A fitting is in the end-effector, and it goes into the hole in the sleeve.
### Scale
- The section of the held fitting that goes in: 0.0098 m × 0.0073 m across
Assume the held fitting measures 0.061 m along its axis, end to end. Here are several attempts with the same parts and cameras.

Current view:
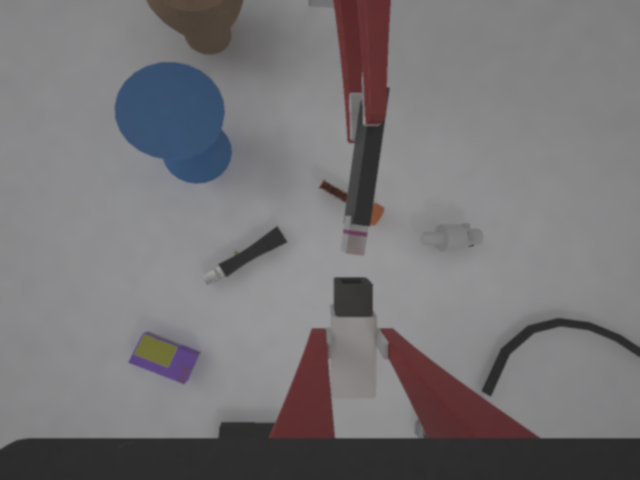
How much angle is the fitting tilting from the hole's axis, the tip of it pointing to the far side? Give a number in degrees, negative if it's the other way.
-1

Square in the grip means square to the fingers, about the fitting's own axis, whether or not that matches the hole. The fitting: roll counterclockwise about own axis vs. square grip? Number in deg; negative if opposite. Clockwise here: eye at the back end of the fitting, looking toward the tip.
0

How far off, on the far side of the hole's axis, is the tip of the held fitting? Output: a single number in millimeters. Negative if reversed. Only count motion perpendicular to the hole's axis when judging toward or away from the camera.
-4.4
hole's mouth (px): (352, 280)

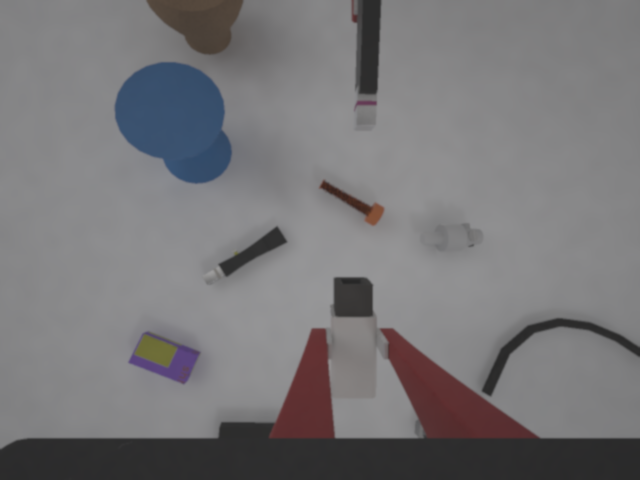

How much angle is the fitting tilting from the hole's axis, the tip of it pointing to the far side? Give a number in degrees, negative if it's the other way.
6

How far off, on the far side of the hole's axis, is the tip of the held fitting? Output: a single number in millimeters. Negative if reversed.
-1.2
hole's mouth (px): (352, 280)

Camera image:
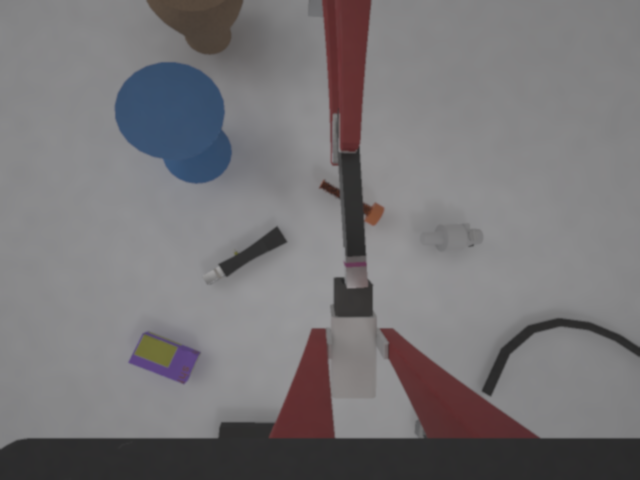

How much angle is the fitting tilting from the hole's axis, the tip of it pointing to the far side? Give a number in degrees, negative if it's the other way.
-1

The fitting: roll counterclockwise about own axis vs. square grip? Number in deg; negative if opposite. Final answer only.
-4

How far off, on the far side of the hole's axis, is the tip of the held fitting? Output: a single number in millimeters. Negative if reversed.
-13.0
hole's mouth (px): (352, 280)

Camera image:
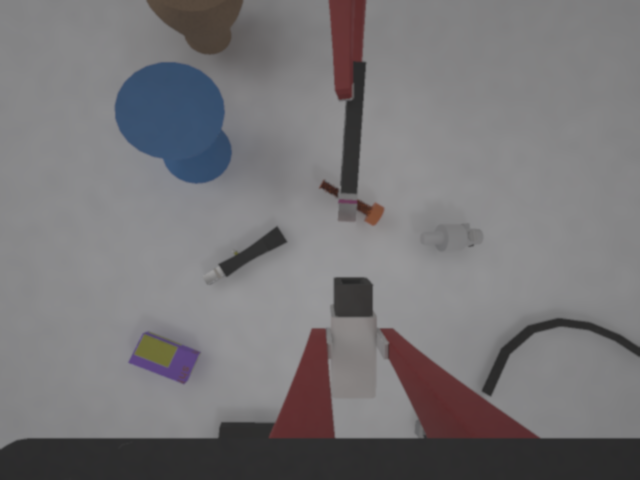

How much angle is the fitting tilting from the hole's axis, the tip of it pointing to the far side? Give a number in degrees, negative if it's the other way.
0

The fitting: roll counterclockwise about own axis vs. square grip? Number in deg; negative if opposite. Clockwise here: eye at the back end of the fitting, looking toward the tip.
13

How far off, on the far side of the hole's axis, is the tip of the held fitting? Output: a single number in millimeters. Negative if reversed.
4.2
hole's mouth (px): (352, 280)

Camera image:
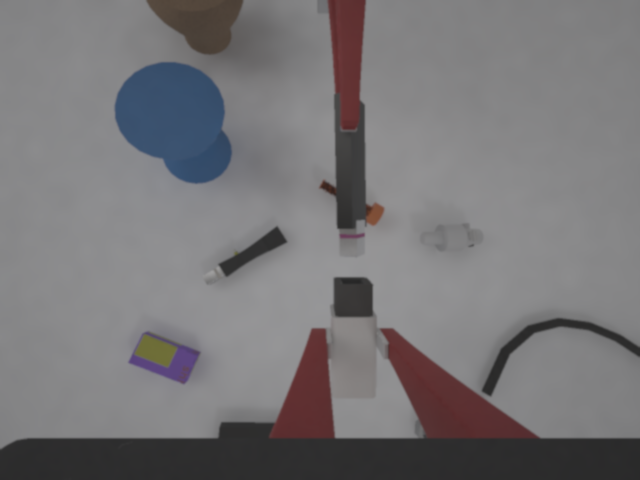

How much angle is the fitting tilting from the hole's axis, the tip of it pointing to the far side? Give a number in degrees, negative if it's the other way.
2

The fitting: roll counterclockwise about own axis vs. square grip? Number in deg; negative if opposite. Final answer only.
-27

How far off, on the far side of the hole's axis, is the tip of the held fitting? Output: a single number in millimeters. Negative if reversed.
0.0
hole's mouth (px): (352, 280)

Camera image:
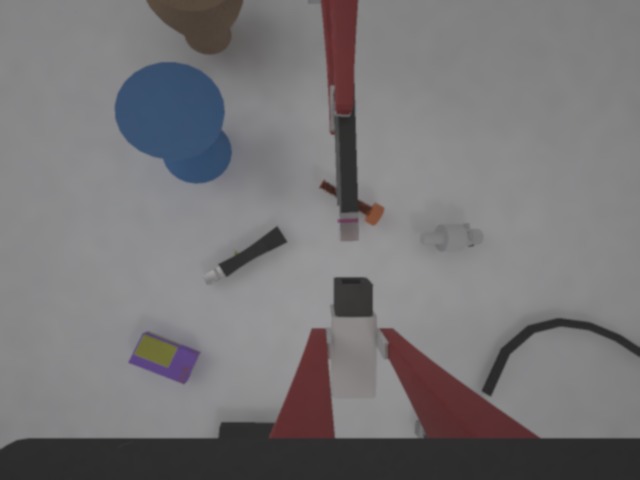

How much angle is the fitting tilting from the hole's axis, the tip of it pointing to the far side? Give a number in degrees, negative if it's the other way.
1

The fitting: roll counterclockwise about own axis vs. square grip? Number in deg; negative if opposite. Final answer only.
0

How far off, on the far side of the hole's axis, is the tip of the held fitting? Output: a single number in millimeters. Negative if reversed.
0.4
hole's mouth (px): (352, 280)

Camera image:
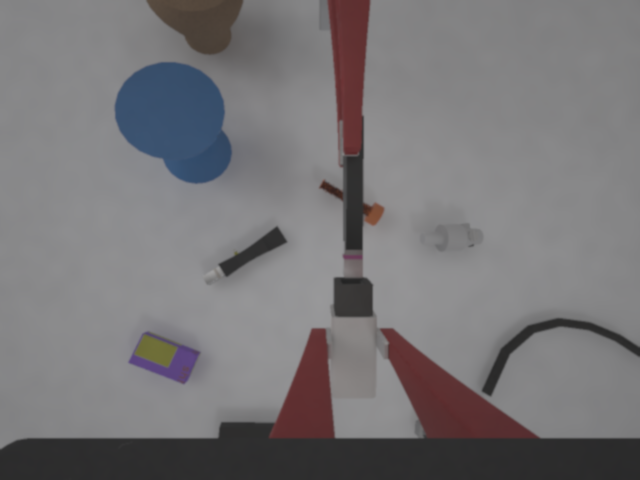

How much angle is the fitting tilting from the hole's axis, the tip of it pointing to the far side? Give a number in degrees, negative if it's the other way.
0

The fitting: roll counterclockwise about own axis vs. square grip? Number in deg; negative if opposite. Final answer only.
0

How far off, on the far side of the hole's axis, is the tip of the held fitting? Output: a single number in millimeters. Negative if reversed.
0.0
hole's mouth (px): (352, 280)

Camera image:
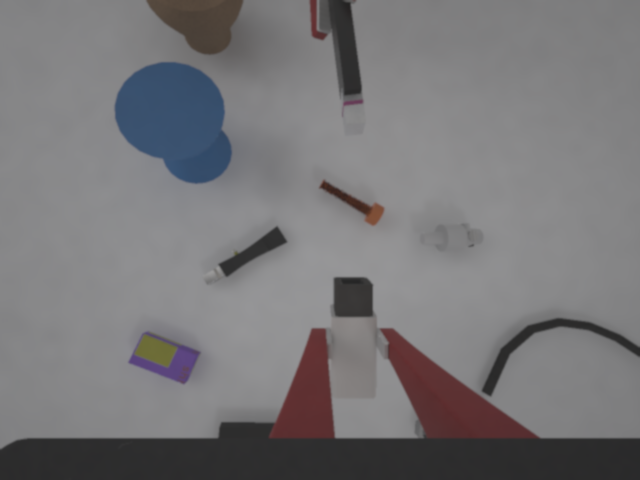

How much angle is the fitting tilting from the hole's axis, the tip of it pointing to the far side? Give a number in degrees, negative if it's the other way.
-8

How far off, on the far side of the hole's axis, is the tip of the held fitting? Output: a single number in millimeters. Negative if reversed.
-5.3
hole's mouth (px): (352, 280)
